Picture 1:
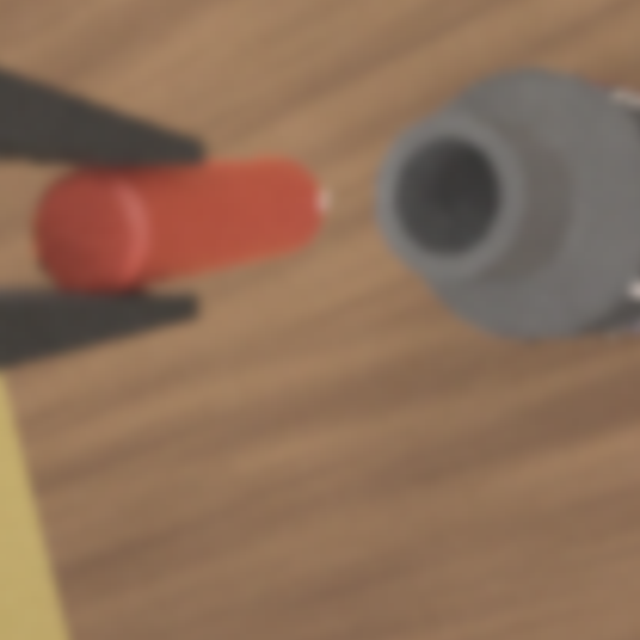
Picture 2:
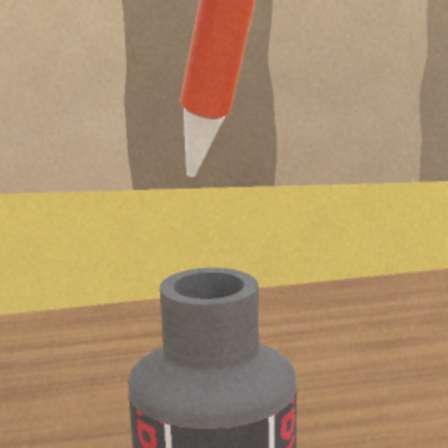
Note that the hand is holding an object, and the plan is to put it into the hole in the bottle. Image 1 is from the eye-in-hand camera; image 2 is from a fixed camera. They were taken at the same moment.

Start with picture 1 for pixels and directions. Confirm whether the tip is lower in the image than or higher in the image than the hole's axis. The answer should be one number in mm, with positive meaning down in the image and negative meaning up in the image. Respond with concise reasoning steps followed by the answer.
Tip at (322, 199), hole at (446, 196)
Gap along the axis ≈ 28.6 mm
Pushed straight in, it lands at (427, 207)
Its miss has a component of 13.2 px down in the image
Scale that way ≈ 6.77 px/mm
Offset = 13.2 / 6.77 = 1.9 mm
Answer: 1.9
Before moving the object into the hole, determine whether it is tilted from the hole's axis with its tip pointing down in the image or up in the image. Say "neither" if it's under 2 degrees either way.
up
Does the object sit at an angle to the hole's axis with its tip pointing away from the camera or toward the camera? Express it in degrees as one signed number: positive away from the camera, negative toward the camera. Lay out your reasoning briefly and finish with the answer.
If it were straight, the object would be seen about 33° from end-on
It's seen about 19° from end-on
Its rear end leans 33 - 19 = 14° toward the camera, so its tip points away from the camera
Answer: 14
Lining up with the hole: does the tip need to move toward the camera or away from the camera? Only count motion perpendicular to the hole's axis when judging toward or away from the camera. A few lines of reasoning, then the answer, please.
Picture 1: tip at (322, 199), hole at (446, 196)
Picture 2: tip at (190, 175), hole at (208, 285)
Let g be the gap along the axis, d the offset away from picture 1's camera, and s the offset downward in picture 1
s ≈ 1.9 mm
In picture 1 it looks 16.2 mm out along the axis: 0.48 g + 0.88 d - 0.01 s = 16.2
In picture 2 it looks 26.1 mm out along the axis: 0.93 g + 0.1 d - 0.36 s = 26.1
Solving: g = 28.5 mm, d = 2.9 mm
Answer: toward
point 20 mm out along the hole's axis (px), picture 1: (375, 189)
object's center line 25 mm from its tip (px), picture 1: (255, 209)
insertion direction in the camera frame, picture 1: [0.59, 0.04, 0.81]
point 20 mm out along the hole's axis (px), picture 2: (206, 208)
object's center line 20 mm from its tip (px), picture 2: (207, 95)
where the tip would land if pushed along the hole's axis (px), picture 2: (195, 287)
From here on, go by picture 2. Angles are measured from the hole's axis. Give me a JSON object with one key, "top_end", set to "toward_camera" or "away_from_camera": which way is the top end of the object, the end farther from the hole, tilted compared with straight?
{"top_end": "toward_camera"}
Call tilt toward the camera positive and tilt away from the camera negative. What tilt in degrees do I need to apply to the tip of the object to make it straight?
+8°
